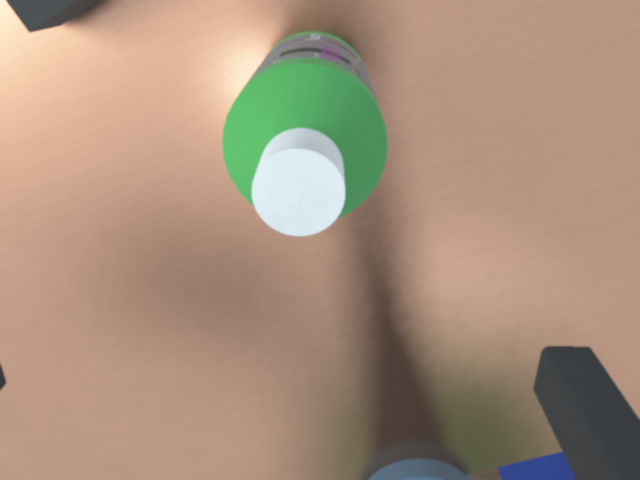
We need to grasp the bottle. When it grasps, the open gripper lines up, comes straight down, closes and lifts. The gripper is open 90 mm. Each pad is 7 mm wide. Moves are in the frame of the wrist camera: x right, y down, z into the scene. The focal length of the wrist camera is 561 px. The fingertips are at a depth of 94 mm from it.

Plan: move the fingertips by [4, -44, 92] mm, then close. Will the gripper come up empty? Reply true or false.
false

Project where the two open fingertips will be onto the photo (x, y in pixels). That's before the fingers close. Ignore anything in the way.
[169, 169] and [439, 172]

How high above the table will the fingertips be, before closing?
131 mm

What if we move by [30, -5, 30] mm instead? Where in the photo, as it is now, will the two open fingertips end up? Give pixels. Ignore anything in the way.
[212, 308] and [618, 313]

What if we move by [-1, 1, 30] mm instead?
[71, 336] and [477, 341]

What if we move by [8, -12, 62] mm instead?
[156, 270] and [480, 274]

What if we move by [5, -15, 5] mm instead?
[45, 273] and [555, 279]
